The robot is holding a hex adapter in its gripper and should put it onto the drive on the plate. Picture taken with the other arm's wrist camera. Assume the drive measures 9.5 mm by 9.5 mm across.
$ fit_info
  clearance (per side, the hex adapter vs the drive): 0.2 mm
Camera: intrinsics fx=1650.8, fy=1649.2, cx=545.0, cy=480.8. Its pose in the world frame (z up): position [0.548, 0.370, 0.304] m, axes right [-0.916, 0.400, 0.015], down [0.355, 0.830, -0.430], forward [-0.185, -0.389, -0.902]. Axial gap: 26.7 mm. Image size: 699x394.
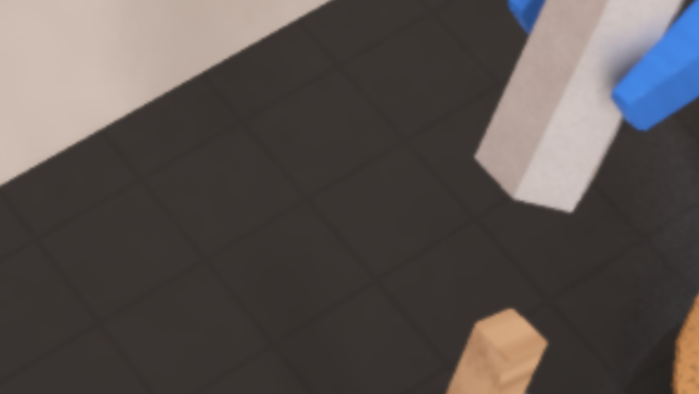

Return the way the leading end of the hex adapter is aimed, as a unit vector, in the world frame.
[0.47, 0.15, -0.87]
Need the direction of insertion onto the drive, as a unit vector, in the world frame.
[0.40, 0.13, -0.91]
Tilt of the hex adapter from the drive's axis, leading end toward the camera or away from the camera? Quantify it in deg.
Toward, 4 deg
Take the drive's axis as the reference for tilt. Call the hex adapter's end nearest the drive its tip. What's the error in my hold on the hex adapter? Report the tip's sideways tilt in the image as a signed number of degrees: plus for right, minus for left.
-3°
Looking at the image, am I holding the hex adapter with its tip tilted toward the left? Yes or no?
Yes
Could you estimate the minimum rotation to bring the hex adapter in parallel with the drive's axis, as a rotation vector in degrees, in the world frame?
[-1, 5, 0]
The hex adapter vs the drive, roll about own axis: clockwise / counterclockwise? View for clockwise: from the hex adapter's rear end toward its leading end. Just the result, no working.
Counterclockwise
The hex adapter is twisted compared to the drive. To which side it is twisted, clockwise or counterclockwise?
Counterclockwise
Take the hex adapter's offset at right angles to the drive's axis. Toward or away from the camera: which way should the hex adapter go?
Toward the camera
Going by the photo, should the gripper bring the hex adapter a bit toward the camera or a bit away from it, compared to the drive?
A bit toward the camera, 7.3 mm.
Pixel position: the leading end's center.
(532,172)
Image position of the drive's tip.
(511,333)
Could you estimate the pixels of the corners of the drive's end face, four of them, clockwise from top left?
(473,324), (511,307), (548,343), (510,360)
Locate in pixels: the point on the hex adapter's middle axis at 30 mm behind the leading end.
(608,15)
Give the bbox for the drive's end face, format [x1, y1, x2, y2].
[473, 307, 548, 360]
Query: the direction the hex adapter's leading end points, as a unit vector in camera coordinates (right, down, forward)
[-0.39, 0.67, 0.64]
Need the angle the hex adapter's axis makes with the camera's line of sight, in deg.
60 deg
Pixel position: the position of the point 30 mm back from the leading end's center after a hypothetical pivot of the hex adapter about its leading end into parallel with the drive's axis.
(596,17)
